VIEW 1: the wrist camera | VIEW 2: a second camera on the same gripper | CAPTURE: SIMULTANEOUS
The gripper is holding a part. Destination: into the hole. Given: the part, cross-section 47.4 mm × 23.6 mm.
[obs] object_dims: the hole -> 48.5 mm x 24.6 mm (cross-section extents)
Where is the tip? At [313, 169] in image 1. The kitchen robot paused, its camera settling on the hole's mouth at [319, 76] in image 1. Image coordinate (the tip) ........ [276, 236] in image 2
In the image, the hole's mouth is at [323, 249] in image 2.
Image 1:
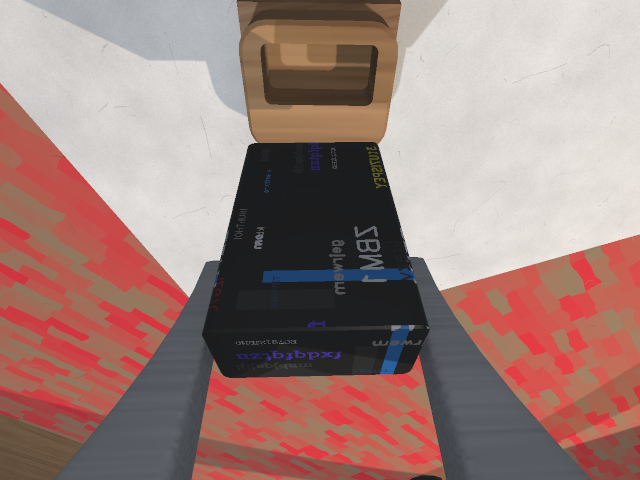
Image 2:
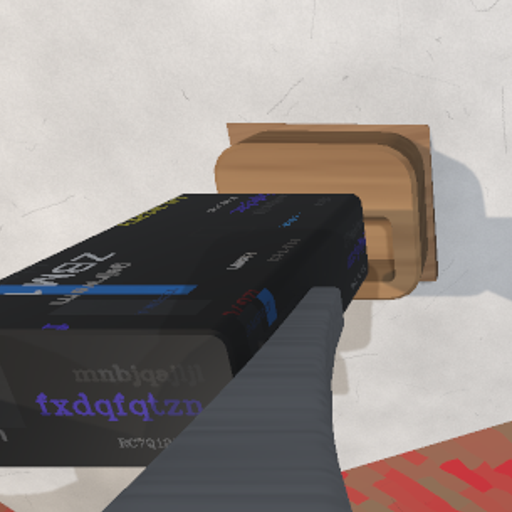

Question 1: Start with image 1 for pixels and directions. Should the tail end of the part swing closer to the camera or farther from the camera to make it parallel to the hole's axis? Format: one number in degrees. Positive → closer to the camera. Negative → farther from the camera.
2
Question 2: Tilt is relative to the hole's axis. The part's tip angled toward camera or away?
toward
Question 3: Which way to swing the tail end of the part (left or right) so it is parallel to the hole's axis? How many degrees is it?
1 degree left
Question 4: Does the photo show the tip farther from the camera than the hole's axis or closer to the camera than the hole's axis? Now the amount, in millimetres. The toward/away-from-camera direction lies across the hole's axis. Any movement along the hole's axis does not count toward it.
20.6 mm farther
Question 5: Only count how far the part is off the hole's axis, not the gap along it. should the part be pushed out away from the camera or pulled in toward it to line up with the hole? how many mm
pulled in toward the camera, 20.6 mm
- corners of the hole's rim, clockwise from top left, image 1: [259, 43], [379, 45], [371, 106], [265, 104]
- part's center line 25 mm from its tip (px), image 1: [314, 212]
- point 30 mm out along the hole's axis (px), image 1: [318, 104]
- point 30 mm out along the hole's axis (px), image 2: [295, 287]
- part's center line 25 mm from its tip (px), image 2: [233, 272]
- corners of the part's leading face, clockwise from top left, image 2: [178, 195], [359, 195], [368, 276], [198, 276]
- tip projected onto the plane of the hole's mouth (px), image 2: [320, 192]
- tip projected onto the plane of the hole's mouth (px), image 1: [314, 122]
